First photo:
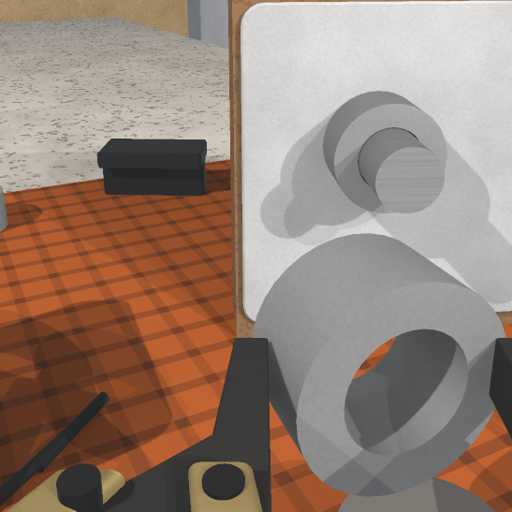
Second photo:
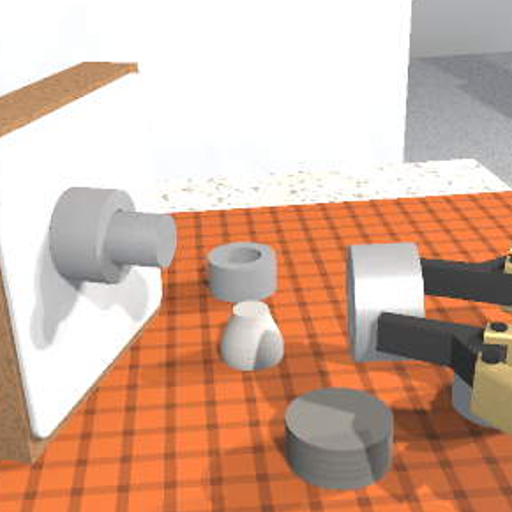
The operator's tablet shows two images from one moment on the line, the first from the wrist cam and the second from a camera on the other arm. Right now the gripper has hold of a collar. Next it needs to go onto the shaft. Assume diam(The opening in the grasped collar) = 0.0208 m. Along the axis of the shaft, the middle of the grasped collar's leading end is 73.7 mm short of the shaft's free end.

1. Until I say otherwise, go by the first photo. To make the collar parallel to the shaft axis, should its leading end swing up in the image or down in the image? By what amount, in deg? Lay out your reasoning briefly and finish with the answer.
Leading end at (347, 329)
10 mm back along its center line: (376, 360)
If it were straight, that would be at (361, 363)
The difference has a component of 1.3 px up in the image
At about 5.45 px/mm, that's 1.3 / 5.45 = 0.2 mm
Its rear end leans asin(0.2 / 10) = 1° that way, so its leading end points down in the image
So: up, 1°

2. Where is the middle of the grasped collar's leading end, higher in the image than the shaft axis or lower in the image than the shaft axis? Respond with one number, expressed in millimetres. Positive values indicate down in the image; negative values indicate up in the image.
0.0

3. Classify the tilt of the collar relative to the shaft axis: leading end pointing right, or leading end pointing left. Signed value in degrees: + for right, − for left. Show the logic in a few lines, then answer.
Leading end at (347, 329)
10 mm back along its center line: (376, 360)
If it were straight, that would be at (361, 363)
The difference has a component of 15.9 px right
At about 6.25 px/mm, that's 15.9 / 6.25 = 2.5 mm
Its rear end leans asin(2.5 / 10) = 14° that way, so its leading end points left
So: -14

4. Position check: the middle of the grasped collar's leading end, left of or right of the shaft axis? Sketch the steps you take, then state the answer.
Leading end at (347, 329), shaft at (410, 180)
Gap along the axis ≈ 73.7 mm
Pushed straight on, it lands at (289, 184)
Its miss has a component of 120.9 px left
Scale that way ≈ 3.55 px/mm
Offset = 120.9 / 3.55 = 34.1 mm
So: left
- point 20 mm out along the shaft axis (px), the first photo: (434, 207)
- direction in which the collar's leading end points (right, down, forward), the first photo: [-0.34, -0.28, 0.90]
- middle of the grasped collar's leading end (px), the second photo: (350, 303)
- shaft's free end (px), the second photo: (166, 241)
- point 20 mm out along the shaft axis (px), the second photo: (218, 245)
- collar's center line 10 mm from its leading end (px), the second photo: (383, 302)
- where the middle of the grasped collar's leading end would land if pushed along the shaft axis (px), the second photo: (127, 280)

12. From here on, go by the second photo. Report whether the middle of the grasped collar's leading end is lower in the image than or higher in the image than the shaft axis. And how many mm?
lower, 14.8 mm

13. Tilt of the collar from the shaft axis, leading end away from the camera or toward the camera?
toward

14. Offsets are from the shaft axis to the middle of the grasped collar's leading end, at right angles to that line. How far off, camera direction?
30.7 mm too close to the camera.

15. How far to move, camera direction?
30.7 mm away from the camera.
